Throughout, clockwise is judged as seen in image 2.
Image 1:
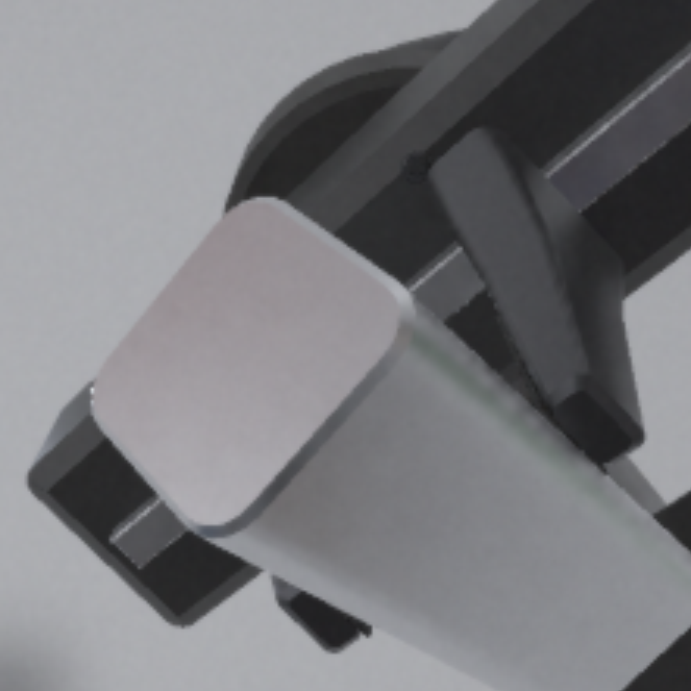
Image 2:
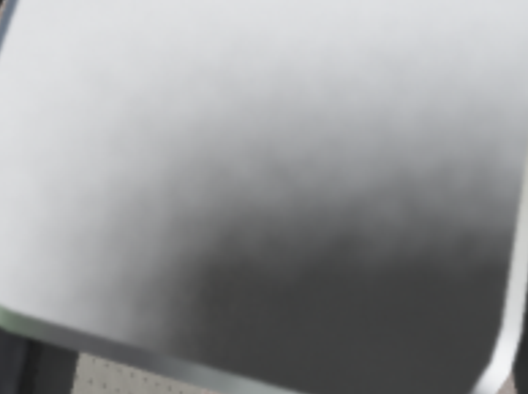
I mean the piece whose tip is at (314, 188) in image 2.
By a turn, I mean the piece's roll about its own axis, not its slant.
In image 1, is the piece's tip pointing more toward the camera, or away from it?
Toward
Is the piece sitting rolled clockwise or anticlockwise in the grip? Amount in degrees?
14° clockwise
